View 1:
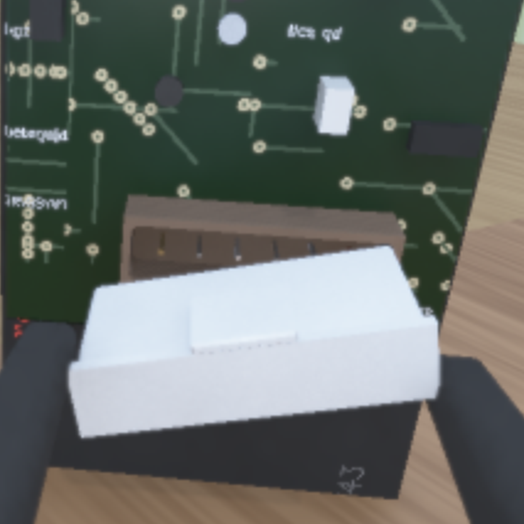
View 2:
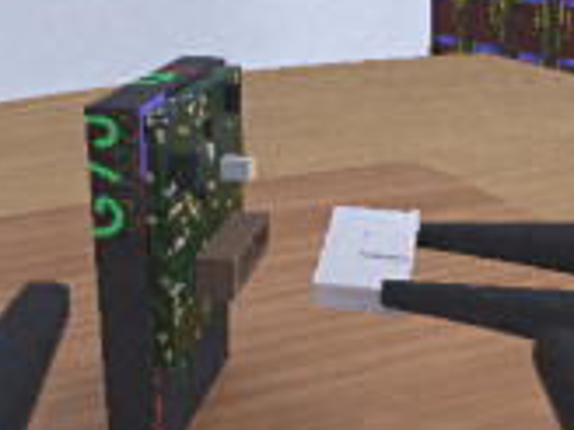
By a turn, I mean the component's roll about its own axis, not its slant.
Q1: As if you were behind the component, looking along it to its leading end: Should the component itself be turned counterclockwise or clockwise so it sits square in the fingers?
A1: Clockwise
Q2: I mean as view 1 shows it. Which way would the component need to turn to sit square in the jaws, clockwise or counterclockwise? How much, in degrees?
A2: Clockwise, 14 degrees
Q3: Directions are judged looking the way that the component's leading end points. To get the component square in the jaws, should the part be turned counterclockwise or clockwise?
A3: Clockwise
